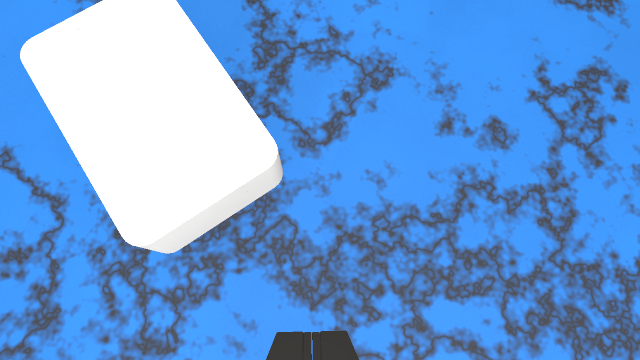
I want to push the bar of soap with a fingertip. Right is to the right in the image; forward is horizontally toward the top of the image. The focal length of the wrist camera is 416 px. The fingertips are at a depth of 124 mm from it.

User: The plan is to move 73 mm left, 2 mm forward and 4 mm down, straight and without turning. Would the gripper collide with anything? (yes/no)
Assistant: no
